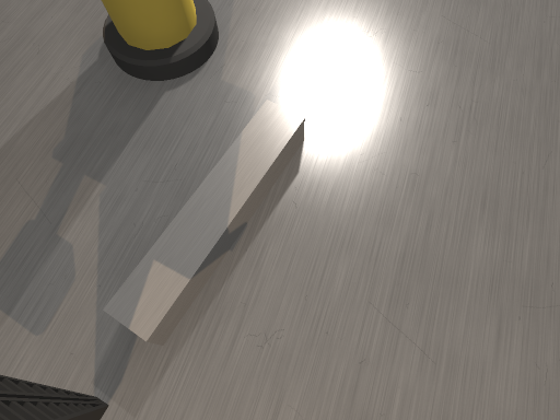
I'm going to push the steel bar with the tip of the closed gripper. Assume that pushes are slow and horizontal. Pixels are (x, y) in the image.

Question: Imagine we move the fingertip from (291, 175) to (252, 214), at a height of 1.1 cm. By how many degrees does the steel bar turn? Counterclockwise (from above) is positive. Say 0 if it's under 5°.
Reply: 0
